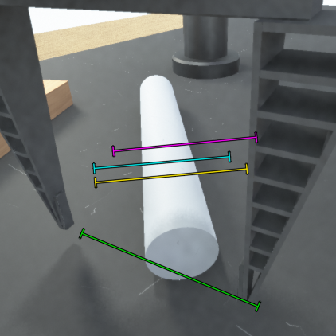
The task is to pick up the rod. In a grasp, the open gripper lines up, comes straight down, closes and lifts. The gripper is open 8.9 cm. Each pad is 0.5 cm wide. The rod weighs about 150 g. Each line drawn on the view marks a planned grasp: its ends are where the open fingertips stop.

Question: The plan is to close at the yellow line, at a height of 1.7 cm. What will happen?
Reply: It's held firmly, and lifts cleanly.
